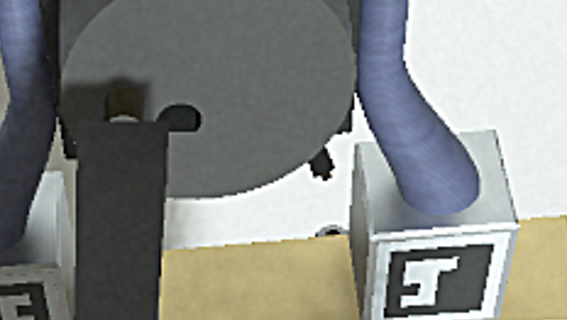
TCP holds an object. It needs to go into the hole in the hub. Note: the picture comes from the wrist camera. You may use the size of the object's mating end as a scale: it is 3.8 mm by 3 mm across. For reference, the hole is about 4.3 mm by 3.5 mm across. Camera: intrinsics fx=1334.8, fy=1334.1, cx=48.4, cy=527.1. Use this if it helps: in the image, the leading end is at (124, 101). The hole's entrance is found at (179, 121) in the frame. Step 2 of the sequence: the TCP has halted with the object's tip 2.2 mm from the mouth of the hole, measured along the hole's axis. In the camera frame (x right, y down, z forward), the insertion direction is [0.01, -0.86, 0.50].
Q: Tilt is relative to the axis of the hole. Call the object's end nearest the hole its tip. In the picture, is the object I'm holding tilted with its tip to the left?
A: No
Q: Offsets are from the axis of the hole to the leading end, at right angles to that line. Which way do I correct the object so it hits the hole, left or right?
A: right
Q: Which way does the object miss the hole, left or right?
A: left
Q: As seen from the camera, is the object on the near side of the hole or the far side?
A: near
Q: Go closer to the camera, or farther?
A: Farther.
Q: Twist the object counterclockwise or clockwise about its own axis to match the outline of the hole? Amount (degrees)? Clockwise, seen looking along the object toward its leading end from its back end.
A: 1 degree clockwise
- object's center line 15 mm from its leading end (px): (120, 221)
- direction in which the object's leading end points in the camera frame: [0.06, -0.85, 0.52]
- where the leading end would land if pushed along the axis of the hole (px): (124, 85)
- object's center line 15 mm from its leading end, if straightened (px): (127, 223)
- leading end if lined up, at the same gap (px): (180, 137)
